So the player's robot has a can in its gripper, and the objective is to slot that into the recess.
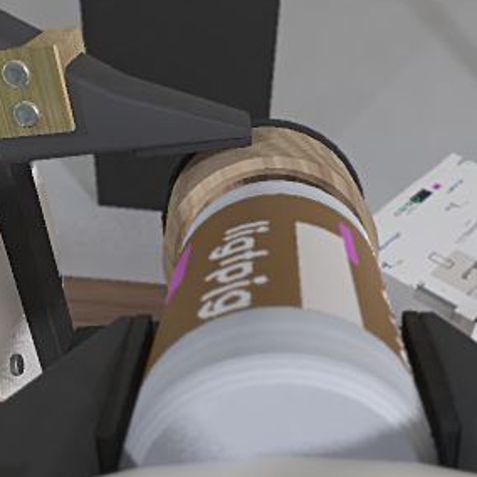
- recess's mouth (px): (272, 261)
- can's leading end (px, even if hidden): (276, 269)
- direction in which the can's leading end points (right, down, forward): [-0.02, -0.42, 0.91]
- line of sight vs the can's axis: 25.4°
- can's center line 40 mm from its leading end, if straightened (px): (304, 415)
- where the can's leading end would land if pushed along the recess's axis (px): (264, 204)
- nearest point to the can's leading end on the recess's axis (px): (285, 335)

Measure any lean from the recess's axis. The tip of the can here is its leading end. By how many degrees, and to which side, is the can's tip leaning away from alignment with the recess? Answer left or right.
4.3 degrees, right

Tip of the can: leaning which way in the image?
Right

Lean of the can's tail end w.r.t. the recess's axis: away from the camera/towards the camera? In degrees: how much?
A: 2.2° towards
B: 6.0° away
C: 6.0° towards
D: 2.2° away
A

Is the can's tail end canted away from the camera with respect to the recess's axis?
no

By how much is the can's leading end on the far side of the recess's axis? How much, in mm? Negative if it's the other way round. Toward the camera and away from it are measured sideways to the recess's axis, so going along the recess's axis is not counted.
-13.6

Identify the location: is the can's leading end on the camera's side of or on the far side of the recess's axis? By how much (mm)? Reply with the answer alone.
camera's side, 13.6 mm
